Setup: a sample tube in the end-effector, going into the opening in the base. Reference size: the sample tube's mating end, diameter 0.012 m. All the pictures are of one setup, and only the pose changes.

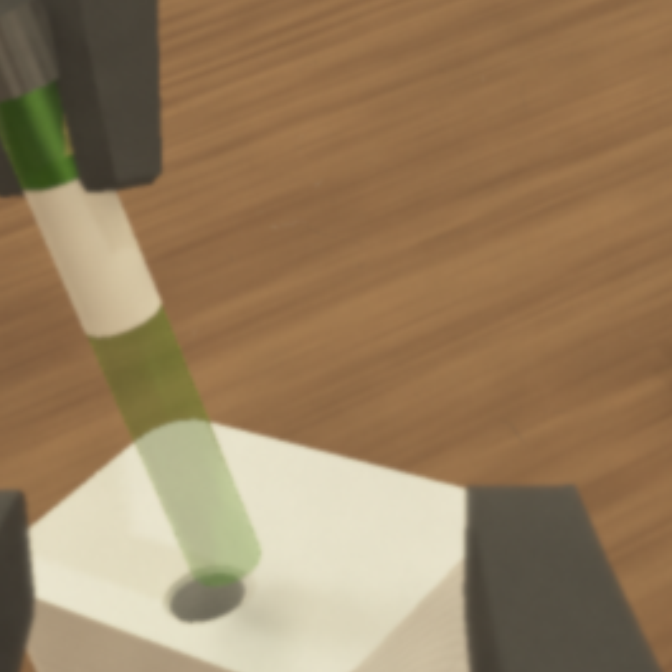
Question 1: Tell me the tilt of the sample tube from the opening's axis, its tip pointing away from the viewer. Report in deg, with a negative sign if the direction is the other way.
-4
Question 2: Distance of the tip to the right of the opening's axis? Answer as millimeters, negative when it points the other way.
4.9

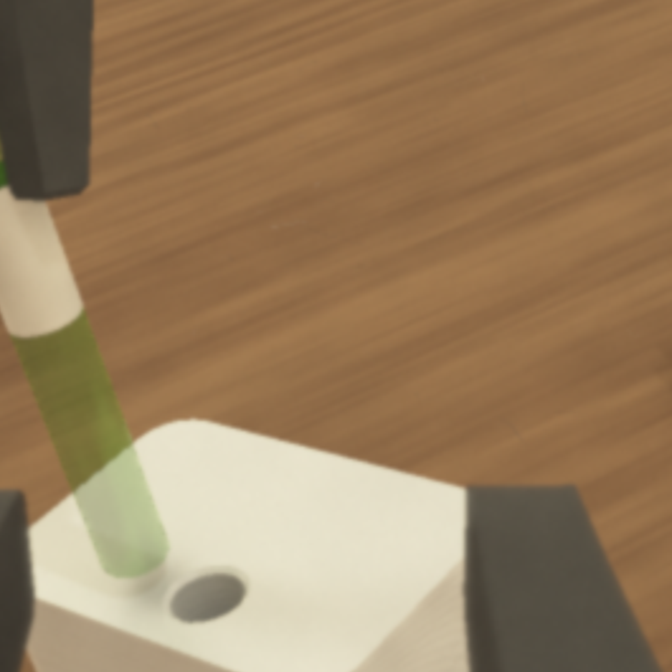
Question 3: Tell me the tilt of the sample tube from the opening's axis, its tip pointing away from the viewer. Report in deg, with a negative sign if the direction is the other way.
-2
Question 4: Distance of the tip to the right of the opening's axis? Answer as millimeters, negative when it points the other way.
-9.1

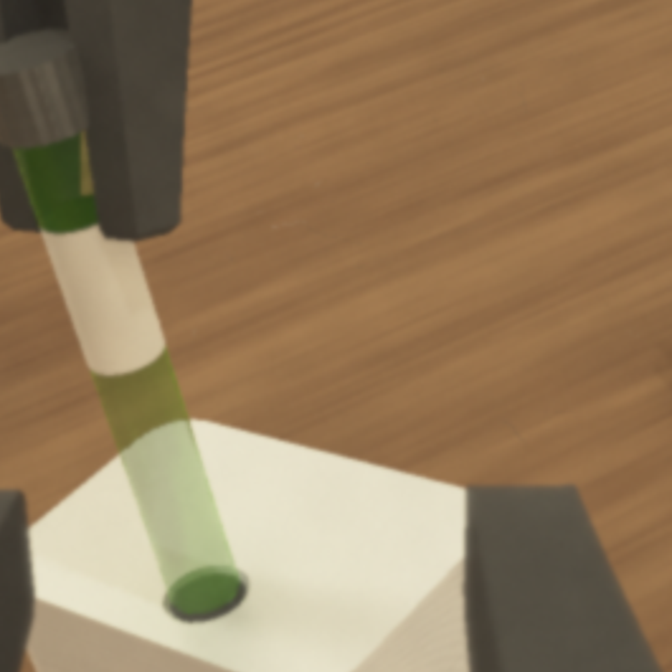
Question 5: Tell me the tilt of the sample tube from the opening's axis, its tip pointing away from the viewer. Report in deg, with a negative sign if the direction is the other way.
0
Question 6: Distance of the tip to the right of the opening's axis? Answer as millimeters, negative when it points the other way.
0.0

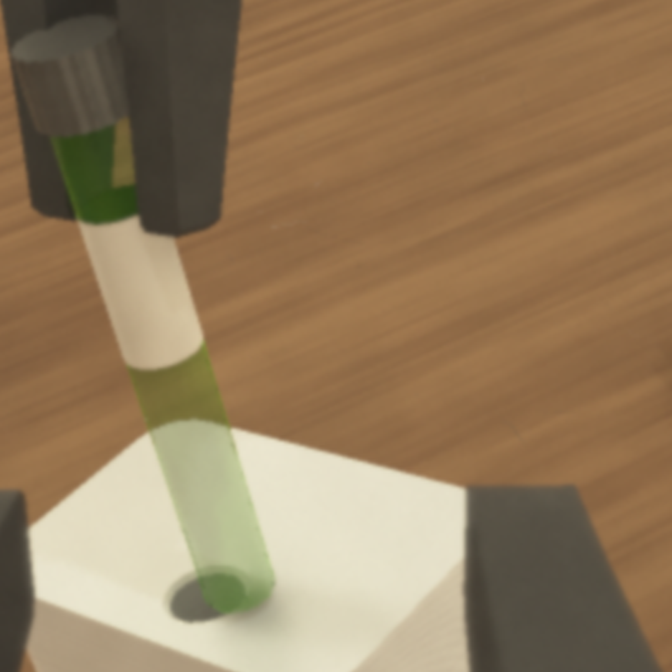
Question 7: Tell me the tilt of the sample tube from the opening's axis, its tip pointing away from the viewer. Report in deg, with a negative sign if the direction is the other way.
0
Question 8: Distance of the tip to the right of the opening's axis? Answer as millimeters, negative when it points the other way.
5.5

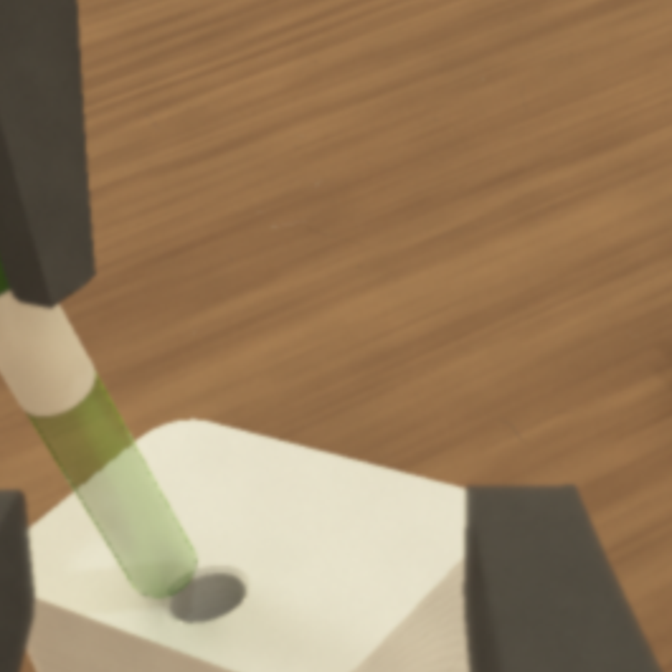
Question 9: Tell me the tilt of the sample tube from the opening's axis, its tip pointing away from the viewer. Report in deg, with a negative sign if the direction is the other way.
13
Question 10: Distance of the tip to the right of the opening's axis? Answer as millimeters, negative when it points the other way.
-5.3

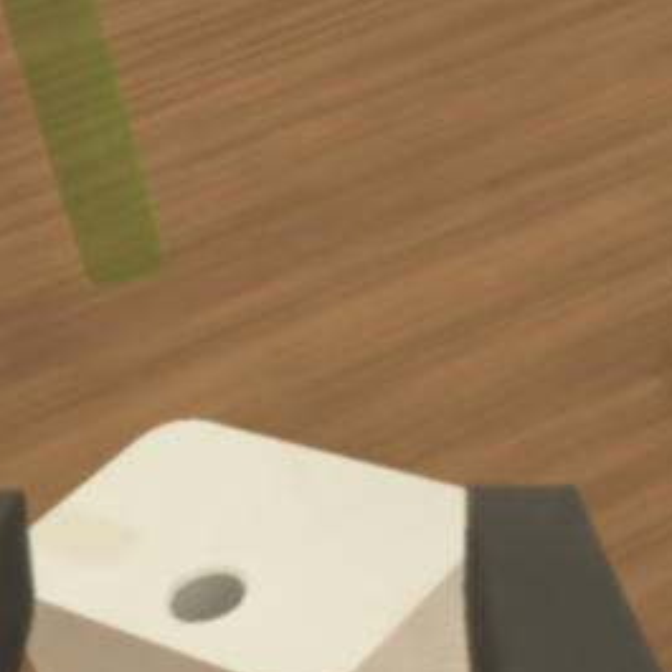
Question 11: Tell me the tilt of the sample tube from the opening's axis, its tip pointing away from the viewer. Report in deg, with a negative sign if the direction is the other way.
1
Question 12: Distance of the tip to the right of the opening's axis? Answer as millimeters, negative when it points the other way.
3.9

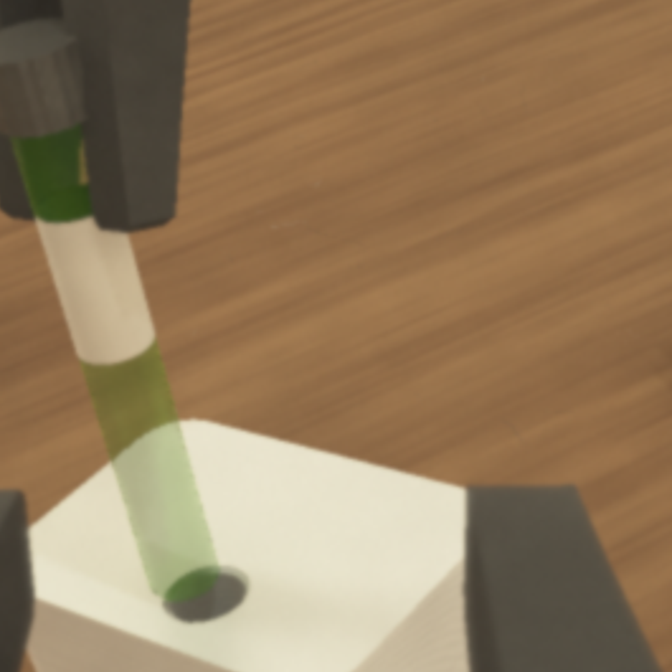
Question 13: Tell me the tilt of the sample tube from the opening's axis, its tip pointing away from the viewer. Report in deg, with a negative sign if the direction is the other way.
2
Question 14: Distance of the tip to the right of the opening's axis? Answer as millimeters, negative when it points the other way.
-2.6

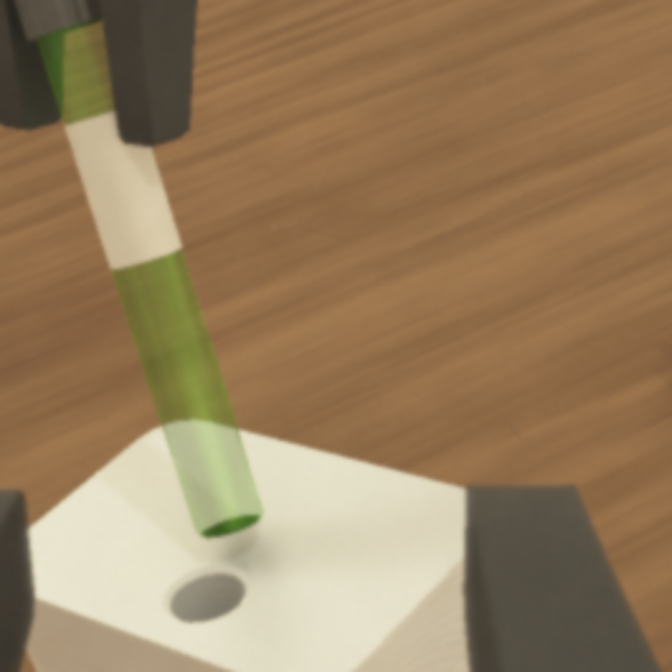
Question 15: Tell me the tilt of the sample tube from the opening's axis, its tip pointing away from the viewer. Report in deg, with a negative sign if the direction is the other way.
-20
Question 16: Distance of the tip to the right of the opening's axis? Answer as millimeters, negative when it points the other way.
7.4
